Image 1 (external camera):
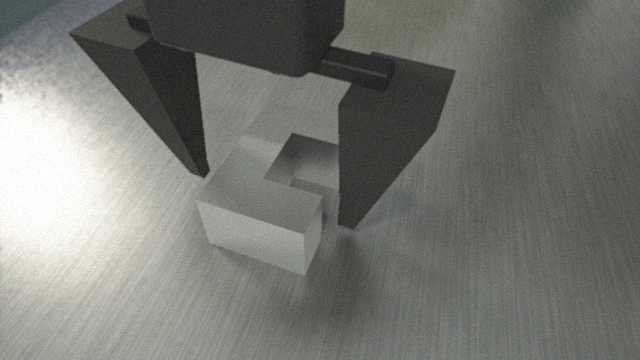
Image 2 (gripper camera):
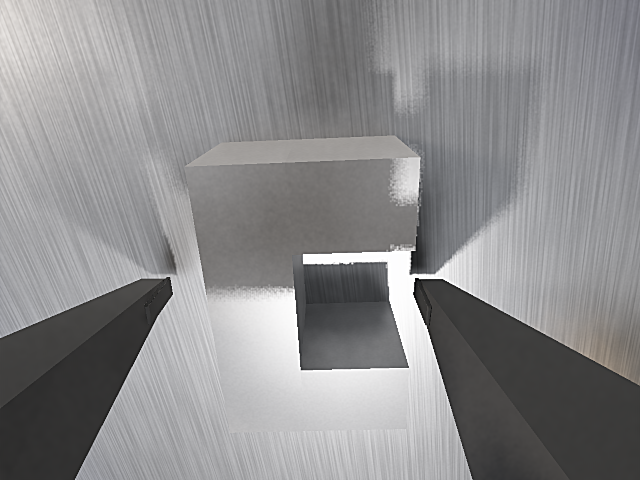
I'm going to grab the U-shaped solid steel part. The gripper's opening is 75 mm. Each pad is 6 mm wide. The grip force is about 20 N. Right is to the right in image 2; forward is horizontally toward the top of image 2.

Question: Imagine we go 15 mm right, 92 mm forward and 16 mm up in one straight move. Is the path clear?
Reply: Yes.
